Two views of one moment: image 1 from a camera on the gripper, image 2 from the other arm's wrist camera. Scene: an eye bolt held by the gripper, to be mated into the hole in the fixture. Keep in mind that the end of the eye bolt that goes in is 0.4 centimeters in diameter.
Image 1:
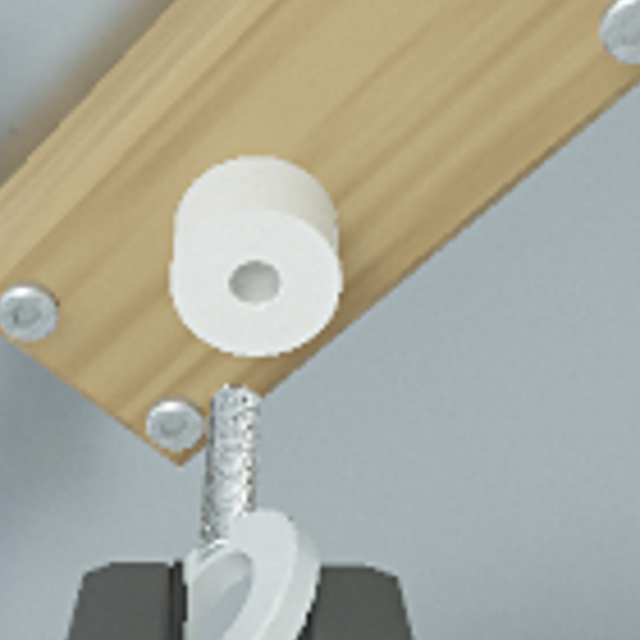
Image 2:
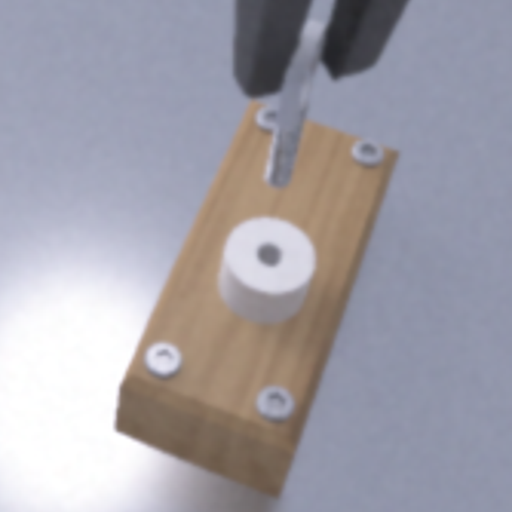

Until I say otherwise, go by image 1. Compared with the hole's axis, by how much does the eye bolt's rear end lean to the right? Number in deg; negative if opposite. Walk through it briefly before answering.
Tip at [235, 404]
20 mm back along its center line: [224, 578]
If it were straight, that would be at [230, 577]
The difference has a component of 6.4 px to the left
At about 14.61 px/mm, that's 6.4 / 14.61 = 0.4 mm
Its rear end leans asin(0.4 / 20) = 1° that way, so its tip points to the right
Final answer: -1
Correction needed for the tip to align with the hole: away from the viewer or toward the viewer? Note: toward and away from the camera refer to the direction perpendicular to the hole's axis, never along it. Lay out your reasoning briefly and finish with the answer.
Image 1: tip at [235, 404], hole at [255, 285]
Image 2: tip at [277, 178], hole at [270, 254]
Let g be the gap along the axis, d the offset away from image 1's camera, and s the offset to the right in image 1
s ≈ -1.5 mm
In image 1 it looks 9.1 mm out along the axis: 0.52 g + 0.85 d + 0.01 s = 9.1
In image 2 it looks 11.4 mm out along the axis: 0.6 g - 0.64 d + 0.48 s = 11.4
Solving: g = 19.1 mm, d = -1.0 mm
Final answer: away
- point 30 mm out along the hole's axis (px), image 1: [253, 504]
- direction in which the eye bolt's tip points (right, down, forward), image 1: [0.05, -0.69, 0.73]
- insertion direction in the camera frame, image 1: [0.03, -0.68, 0.73]
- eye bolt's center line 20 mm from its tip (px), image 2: [297, 92]
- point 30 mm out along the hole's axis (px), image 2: [301, 136]
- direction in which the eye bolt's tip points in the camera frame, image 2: [-0.08, 0.66, 0.75]
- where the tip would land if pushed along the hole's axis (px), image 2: [259, 251]
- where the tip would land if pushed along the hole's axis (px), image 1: [238, 274]
